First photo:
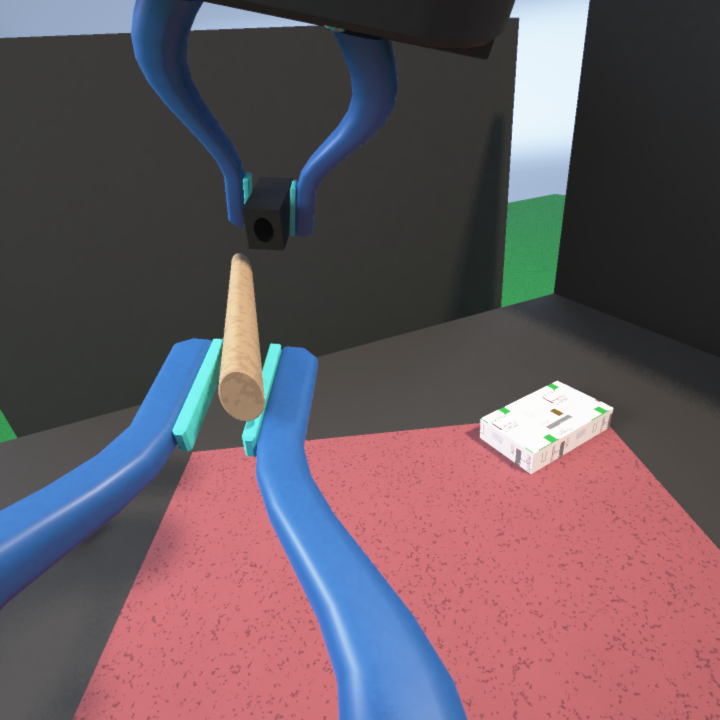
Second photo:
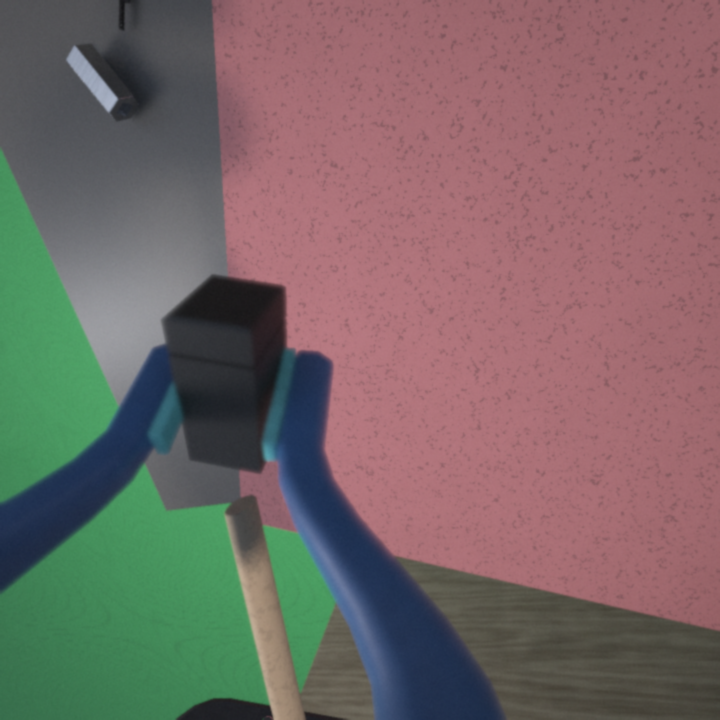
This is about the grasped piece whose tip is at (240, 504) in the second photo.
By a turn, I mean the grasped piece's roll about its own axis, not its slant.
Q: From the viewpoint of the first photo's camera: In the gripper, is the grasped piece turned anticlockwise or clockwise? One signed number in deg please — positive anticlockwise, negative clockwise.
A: +20

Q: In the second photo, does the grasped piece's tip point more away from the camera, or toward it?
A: toward

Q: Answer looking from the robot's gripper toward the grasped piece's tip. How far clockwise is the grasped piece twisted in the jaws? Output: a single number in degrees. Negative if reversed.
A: -20

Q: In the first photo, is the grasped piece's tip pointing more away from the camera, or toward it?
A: away
